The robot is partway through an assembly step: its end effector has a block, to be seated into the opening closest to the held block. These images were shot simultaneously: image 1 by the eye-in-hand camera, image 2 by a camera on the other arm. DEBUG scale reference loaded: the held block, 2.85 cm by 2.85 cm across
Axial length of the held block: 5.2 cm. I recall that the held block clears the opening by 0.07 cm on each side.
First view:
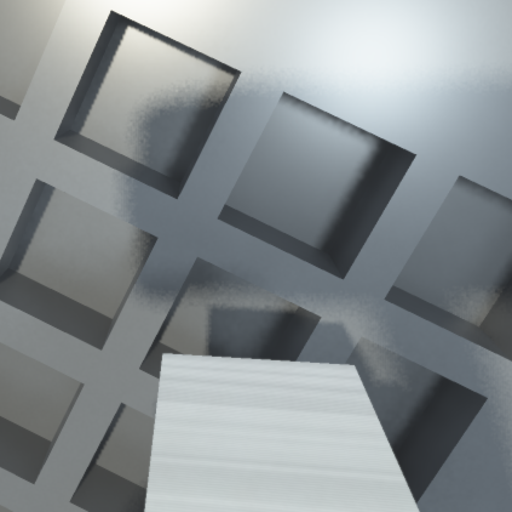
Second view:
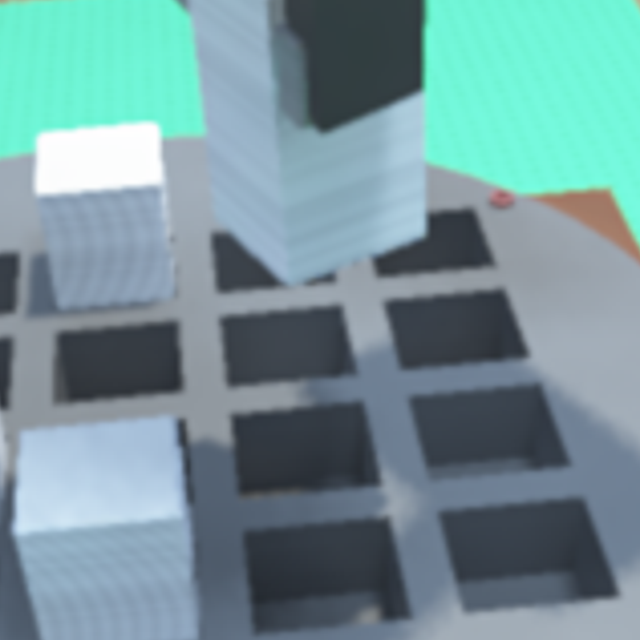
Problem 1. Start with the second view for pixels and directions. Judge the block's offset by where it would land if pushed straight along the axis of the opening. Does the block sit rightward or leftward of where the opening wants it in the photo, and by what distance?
Rightward, 5 mm
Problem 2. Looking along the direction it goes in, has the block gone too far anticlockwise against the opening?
Yes
